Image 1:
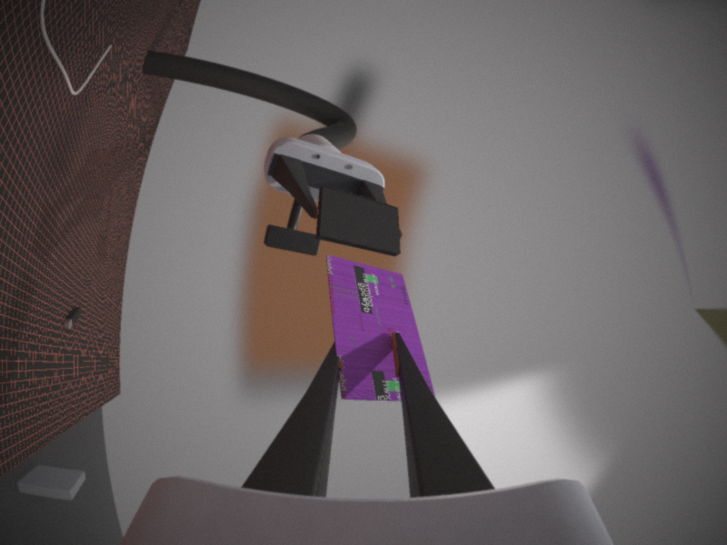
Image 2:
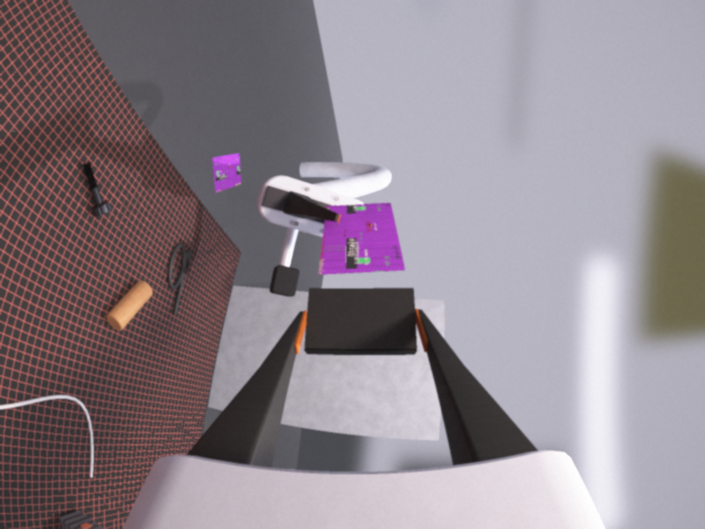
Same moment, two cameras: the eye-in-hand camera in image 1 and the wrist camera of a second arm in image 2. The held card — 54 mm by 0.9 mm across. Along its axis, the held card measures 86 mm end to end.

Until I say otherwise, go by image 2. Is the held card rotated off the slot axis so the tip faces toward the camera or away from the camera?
Toward
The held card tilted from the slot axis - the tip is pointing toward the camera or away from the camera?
Toward
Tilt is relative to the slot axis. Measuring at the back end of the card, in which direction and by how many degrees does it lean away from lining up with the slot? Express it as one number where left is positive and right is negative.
+2°
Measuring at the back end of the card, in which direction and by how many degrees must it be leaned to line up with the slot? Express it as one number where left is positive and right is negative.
-2°
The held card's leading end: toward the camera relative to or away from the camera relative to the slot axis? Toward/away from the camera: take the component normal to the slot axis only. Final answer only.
Away
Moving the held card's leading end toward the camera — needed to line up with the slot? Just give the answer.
Yes
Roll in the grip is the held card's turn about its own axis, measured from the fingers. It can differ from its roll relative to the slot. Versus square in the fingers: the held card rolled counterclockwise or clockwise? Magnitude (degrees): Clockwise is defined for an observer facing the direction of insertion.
Clockwise, 30°
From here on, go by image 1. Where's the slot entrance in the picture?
(360, 246)
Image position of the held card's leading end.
(366, 265)
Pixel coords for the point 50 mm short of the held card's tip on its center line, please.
(380, 336)
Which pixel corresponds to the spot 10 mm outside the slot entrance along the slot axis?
(360, 260)
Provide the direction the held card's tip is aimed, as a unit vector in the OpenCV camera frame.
[-0.14, -0.76, 0.64]
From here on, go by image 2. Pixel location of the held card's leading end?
(361, 272)
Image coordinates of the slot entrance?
(361, 290)
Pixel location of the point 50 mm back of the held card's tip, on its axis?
(359, 227)
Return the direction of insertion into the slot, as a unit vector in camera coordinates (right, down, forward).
[-0.02, 0.88, -0.48]
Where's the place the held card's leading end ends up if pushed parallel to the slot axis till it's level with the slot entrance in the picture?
(361, 295)
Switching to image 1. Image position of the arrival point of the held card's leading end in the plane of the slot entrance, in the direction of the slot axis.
(366, 242)
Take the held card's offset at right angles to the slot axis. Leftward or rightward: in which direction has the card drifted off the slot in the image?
Rightward
